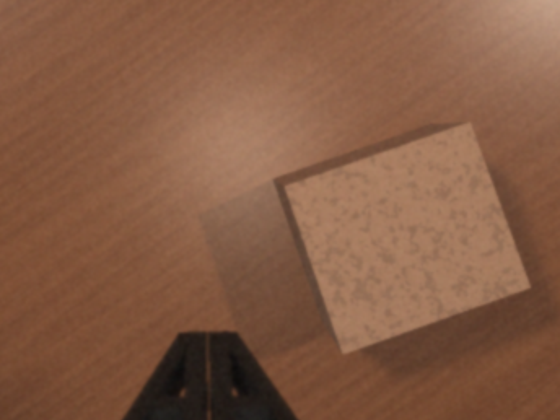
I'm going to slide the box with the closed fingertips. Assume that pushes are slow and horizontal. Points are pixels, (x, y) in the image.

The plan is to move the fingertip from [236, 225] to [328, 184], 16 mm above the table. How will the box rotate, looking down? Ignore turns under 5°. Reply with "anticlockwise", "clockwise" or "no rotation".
clockwise
